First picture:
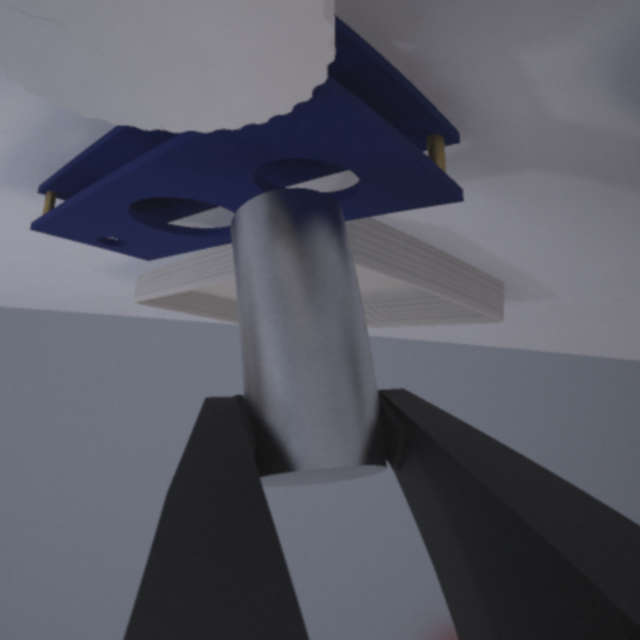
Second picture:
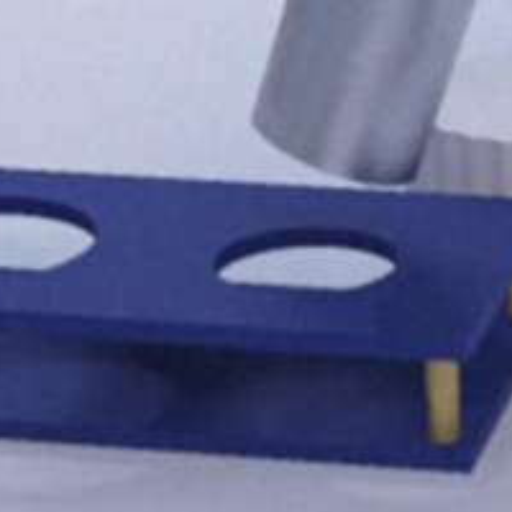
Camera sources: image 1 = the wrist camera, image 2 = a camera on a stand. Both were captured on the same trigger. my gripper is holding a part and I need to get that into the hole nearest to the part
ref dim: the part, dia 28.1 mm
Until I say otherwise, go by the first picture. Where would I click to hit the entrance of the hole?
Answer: (306, 182)

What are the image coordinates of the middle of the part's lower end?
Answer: (287, 224)

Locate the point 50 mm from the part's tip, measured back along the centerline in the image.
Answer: (313, 427)

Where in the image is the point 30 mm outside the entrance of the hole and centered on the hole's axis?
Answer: (298, 290)

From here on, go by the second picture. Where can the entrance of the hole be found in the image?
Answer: (306, 258)

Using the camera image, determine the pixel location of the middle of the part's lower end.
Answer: (334, 145)

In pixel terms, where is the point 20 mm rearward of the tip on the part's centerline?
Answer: (372, 27)

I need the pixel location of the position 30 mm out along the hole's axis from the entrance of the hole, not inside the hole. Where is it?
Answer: (292, 71)

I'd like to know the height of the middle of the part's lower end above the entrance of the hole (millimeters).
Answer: 15.7 mm

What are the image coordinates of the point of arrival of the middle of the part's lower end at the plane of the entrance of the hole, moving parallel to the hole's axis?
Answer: (340, 239)

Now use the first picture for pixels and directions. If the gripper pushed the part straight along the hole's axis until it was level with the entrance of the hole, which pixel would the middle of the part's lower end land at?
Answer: (291, 167)

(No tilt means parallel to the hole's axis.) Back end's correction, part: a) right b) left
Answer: b

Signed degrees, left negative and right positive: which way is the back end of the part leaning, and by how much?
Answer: +12°

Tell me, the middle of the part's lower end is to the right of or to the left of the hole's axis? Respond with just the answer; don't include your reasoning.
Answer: Left

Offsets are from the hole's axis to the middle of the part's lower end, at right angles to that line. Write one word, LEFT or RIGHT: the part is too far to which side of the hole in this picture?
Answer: LEFT

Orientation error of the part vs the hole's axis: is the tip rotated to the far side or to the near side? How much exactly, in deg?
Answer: Far side, 17°

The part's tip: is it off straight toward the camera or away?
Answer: Away, by 17°.

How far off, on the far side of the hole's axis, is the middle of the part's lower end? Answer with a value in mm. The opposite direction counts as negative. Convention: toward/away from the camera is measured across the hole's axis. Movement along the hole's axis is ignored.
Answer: -9.1

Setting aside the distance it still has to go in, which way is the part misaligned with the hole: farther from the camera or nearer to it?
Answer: Nearer
